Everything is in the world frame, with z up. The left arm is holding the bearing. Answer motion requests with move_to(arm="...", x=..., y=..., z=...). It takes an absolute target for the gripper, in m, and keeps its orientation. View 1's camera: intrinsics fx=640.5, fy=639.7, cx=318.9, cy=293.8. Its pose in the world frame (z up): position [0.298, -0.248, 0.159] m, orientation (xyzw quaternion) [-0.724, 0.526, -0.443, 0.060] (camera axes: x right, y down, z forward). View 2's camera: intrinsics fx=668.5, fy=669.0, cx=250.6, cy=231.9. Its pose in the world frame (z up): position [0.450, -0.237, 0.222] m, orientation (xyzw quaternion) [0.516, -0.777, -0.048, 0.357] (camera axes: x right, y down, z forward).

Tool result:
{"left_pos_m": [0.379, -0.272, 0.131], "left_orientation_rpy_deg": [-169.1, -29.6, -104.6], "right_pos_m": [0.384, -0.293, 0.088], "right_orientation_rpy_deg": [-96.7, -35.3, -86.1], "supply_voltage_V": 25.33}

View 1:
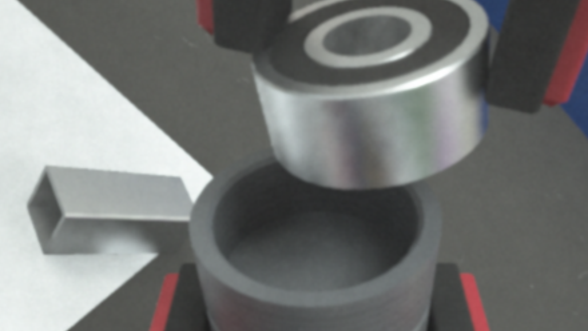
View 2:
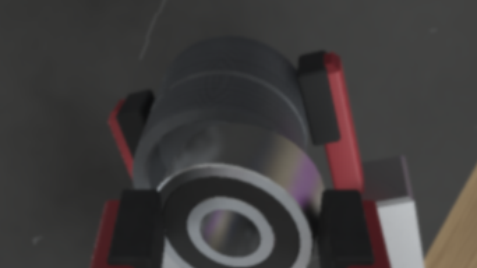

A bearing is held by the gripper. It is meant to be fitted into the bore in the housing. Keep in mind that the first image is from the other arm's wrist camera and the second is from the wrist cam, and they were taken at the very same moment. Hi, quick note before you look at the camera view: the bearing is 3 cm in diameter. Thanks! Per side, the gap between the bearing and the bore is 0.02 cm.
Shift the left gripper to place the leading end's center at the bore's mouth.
move_to(arm="left", x=0.374, y=-0.272, z=0.116)
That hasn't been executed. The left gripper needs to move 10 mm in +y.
move_to(arm="left", x=0.379, y=-0.262, z=0.131)
